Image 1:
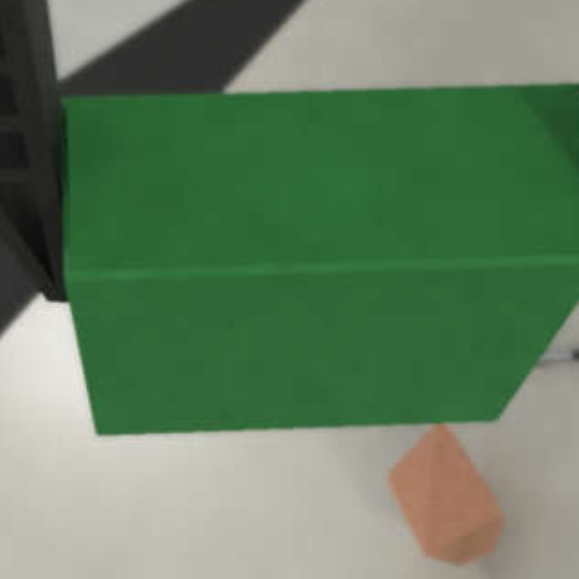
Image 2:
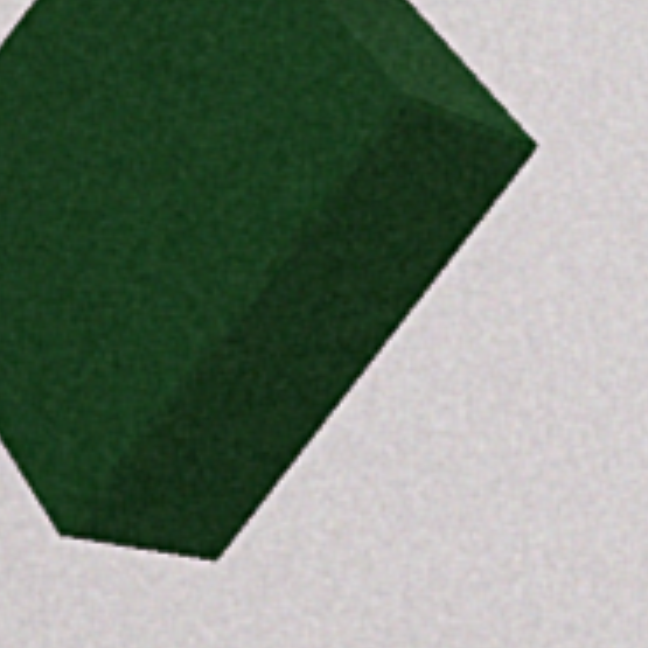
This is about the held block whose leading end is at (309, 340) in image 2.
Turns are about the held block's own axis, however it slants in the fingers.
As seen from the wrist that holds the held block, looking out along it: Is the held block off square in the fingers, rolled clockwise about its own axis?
No
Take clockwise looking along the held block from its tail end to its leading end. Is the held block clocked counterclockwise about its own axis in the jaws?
Yes
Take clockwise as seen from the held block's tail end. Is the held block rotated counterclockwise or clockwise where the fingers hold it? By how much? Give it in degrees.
3° counterclockwise
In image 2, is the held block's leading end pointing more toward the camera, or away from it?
Toward
